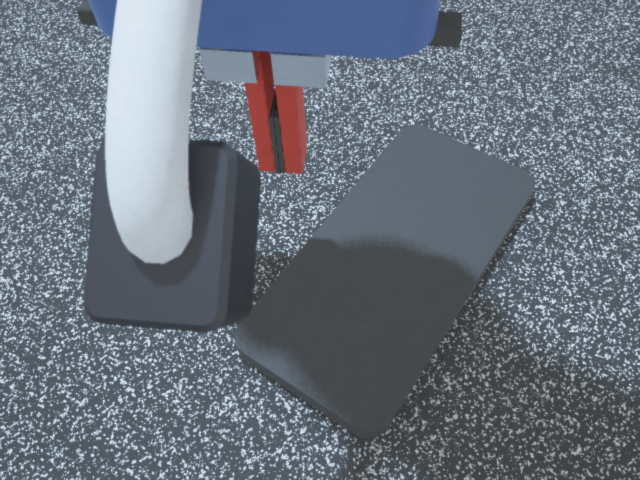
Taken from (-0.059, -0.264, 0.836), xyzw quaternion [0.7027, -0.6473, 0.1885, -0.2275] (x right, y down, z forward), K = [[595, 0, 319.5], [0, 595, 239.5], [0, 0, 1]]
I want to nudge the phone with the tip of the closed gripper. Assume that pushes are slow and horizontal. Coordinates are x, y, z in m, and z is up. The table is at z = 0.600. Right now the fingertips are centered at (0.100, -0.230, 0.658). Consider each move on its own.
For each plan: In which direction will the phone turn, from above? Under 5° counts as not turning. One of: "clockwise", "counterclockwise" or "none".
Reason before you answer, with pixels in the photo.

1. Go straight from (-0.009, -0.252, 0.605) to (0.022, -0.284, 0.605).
Center of mass: (395, 257)
Path: (319, 479) to (405, 404)
Looking along the push, its line passes 0.053 m right of the center of mass.
Pushing on the right turns it counterclockwise.
Answer: counterclockwise

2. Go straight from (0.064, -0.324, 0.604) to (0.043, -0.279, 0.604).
Center of mass: (395, 257)
Path: (501, 316) to (394, 355)
Looking along the push, its line passes 0.043 m left of the center of mass.
Pushing on the left turns it clockwise.
Answer: clockwise
